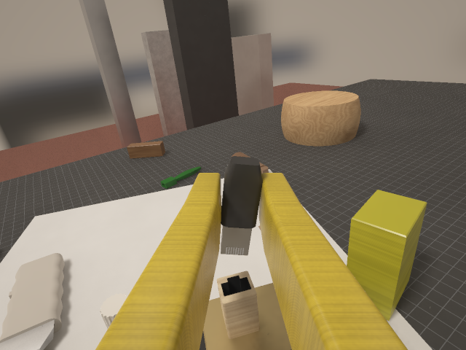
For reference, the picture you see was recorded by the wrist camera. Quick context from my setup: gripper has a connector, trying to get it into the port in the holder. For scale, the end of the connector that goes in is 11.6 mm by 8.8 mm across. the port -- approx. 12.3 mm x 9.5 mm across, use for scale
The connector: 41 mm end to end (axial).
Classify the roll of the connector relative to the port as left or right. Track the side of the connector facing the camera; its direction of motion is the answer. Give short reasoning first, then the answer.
Across its bottom, its midline runs from (220, 249) to (247, 250)
Matched to the port, that would run from (220, 251) to (246, 249)
So it's rolled about 12° left
Final answer: Left

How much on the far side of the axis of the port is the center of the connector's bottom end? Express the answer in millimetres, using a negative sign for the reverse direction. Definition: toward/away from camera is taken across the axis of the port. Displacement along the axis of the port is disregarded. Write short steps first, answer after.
Bottom at (233, 250), port at (235, 286)
Gap along the axis ≈ 16.5 mm
Pushed straight in, it lands at (237, 278)
Its miss has a component of 7.9 px to the far side
Scale that way ≈ 1.74 px/mm
Offset = 7.9 / 1.74 = 4.5 mm
Final answer: 4.5

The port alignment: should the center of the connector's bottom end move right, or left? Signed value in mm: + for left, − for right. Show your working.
Bottom at (233, 250), port at (235, 286)
Gap along the axis ≈ 16.5 mm
Pushed straight in, it lands at (237, 278)
Its miss has a component of 2.8 px right
Scale that way ≈ 2.22 px/mm
Offset = 2.8 / 2.22 = 1.3 mm
Final answer: 1.3

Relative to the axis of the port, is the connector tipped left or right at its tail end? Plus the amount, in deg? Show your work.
Bottom at (233, 250)
30 mm back along its center line: (241, 187)
If it were straight, that would be at (225, 189)
The difference has a component of 16.2 px right
At about 2.58 px/mm, that's 16.2 / 2.58 = 6.3 mm
Its tail end leans asin(6.3 / 30) = 12° that way, so its bottom points left
Final answer: 12 deg right

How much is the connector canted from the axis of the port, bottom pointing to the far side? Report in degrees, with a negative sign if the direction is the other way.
-1

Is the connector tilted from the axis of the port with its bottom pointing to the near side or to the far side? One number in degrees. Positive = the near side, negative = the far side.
1
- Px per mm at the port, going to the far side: 1.8
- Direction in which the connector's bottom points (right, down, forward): [-0.10, 0.91, 0.40]
